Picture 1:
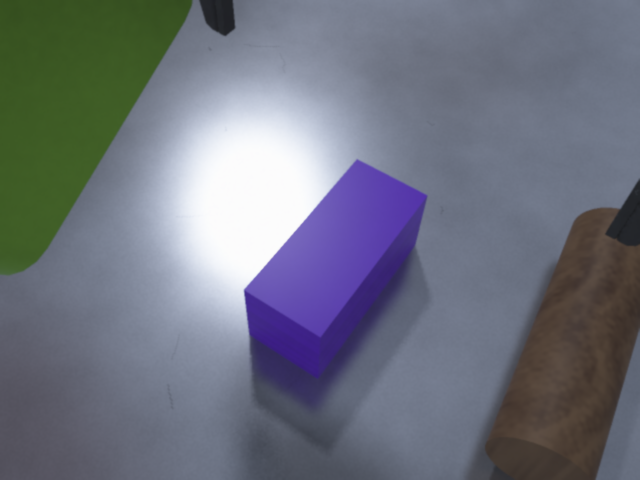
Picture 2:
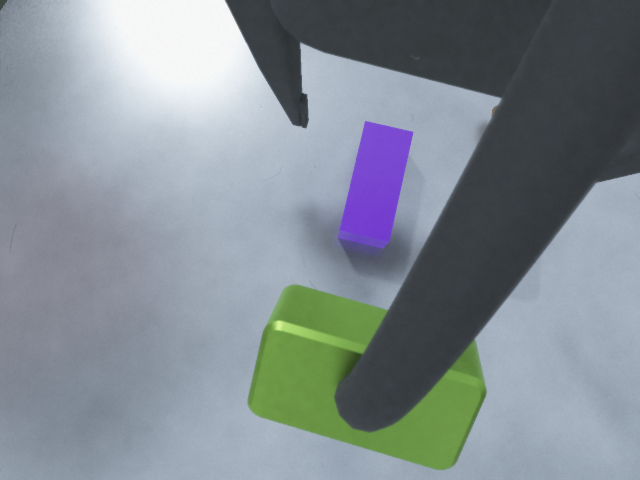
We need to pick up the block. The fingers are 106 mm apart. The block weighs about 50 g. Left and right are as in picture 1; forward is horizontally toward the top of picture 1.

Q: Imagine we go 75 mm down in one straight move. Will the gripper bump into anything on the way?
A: Yes.
